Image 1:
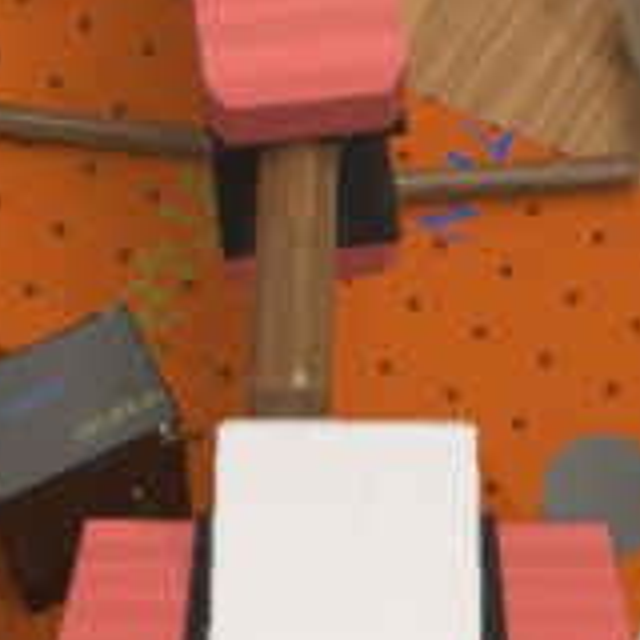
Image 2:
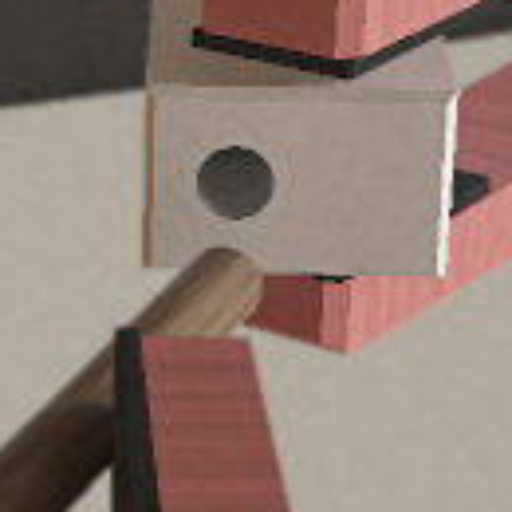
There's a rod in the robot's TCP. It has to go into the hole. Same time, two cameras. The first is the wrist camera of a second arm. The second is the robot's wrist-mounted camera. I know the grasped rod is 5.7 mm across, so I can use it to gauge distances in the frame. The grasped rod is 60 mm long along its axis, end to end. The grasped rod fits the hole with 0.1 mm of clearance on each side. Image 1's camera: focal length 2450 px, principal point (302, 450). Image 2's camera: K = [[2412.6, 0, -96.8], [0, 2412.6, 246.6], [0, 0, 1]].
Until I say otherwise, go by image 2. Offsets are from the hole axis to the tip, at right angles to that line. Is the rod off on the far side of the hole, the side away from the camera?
Yes
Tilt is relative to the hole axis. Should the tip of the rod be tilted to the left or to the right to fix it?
The tip should be tilted to the left.
